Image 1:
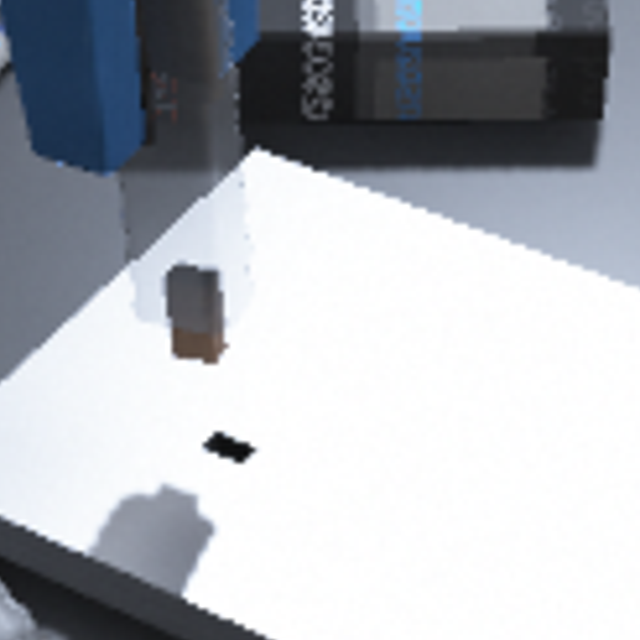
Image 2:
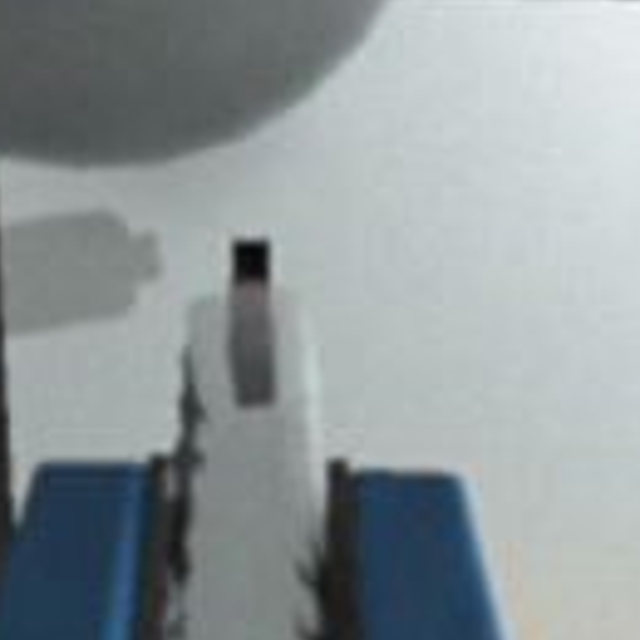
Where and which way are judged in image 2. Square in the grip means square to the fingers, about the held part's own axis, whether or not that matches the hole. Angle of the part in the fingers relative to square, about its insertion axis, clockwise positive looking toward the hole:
-9.7°
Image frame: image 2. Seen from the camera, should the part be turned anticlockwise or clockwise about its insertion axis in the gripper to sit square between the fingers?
Clockwise
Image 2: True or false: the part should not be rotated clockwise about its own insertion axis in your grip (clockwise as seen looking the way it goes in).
False
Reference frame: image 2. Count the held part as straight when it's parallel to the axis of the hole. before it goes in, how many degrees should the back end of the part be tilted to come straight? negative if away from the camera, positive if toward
-5.1°
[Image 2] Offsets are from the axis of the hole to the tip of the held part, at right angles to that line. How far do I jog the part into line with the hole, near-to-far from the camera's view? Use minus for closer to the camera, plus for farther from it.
+3 mm
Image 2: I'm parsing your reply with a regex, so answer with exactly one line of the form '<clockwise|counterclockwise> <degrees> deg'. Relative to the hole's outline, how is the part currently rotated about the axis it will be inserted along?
counterclockwise 9.7 deg
